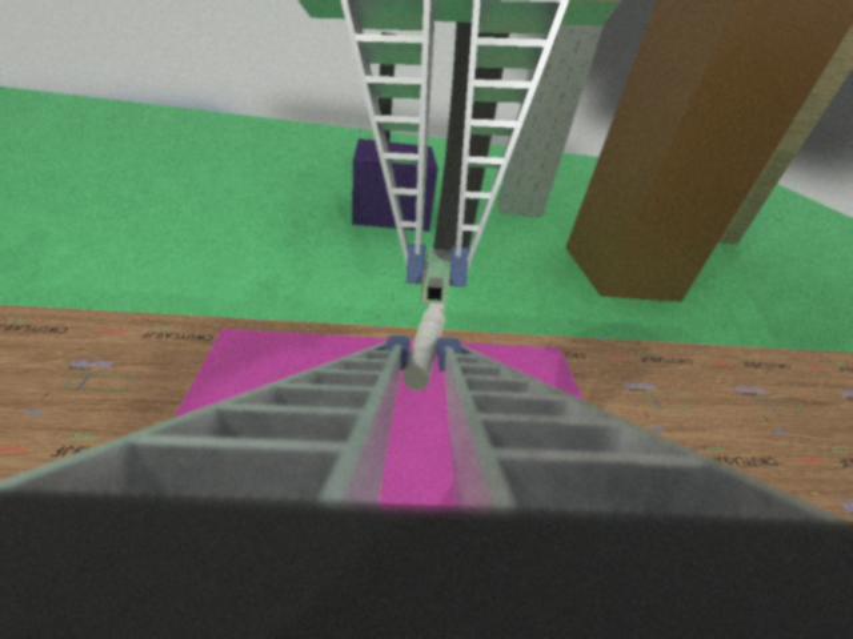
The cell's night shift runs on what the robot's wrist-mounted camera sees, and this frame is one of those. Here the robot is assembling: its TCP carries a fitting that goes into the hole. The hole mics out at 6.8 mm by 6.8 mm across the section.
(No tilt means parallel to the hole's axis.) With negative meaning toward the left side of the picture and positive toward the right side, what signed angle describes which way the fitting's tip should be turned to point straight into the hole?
-4.6°
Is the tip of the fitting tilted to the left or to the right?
The tip is tilted to the right.
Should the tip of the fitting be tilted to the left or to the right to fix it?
The tip should be tilted to the left.
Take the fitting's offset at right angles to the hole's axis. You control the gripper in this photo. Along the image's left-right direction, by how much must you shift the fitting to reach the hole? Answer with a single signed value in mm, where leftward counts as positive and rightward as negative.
+2 mm
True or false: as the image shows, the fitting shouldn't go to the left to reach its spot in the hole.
False
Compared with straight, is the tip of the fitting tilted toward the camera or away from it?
The tip is tilted 2.0° away from the camera.
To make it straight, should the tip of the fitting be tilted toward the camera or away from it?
The tip should be tilted 2.0° toward the camera.
